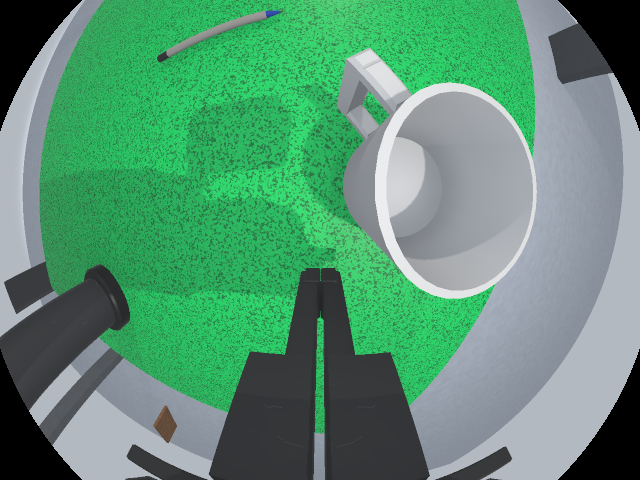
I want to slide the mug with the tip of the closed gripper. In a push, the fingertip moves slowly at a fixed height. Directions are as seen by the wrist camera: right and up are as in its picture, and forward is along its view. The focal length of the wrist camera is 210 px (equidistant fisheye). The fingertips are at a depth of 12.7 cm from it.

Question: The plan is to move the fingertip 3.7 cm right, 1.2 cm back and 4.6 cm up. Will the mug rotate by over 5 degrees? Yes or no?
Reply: No

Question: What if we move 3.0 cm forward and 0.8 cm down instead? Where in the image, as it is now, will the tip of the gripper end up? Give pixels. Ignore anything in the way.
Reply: (320, 288)

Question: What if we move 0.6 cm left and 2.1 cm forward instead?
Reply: (311, 279)

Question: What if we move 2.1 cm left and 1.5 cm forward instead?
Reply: (290, 280)

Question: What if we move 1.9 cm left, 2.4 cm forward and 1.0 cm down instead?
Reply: (294, 291)
